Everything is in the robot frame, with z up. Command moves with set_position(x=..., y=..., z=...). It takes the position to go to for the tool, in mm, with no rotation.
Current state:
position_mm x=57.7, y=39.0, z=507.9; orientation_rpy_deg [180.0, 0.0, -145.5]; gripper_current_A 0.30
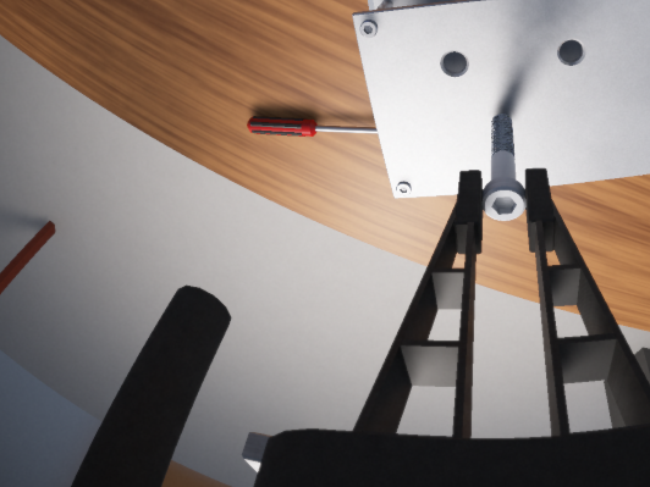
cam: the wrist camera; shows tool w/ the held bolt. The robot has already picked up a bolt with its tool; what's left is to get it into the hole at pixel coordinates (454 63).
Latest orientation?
[180.0, 0.0, -145.5]
